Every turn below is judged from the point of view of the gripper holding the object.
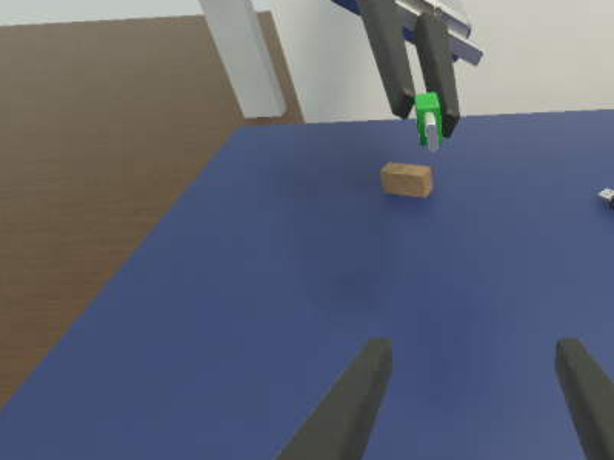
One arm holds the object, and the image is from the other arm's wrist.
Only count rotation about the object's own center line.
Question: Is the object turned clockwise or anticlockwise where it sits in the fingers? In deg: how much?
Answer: Clockwise, 30.9°

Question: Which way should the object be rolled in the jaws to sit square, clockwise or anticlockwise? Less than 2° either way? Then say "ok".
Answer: Anticlockwise
